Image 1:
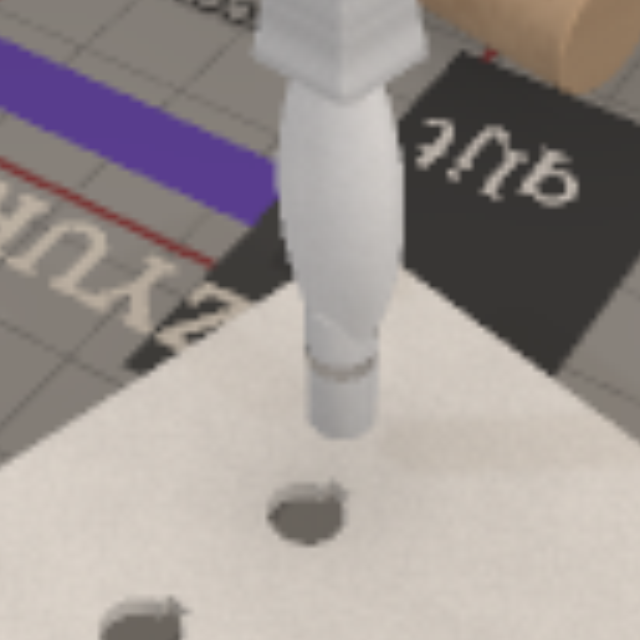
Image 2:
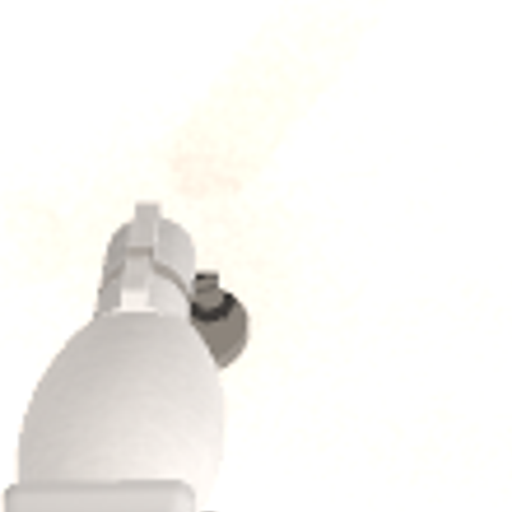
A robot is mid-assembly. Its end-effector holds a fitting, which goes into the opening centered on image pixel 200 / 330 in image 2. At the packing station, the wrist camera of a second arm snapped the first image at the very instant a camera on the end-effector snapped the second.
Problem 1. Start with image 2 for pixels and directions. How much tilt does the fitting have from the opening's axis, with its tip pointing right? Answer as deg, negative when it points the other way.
5

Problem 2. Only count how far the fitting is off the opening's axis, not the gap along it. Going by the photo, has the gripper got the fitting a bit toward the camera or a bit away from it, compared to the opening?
A bit toward the camera, 8.7 mm.

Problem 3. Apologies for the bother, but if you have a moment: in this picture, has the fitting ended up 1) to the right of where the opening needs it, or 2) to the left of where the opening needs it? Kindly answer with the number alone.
2
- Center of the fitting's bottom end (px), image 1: [341, 416]
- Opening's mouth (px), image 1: [306, 513]
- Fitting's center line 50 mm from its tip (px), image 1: [339, 2]
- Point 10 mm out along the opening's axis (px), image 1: [312, 444]
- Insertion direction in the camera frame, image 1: [-0.03, 0.78, 0.62]
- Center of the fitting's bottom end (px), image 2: [151, 256]
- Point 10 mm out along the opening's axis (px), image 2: [205, 386]
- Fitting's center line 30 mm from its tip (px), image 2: [120, 447]
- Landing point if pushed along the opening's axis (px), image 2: [150, 233]
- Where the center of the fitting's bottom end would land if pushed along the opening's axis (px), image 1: [338, 447]
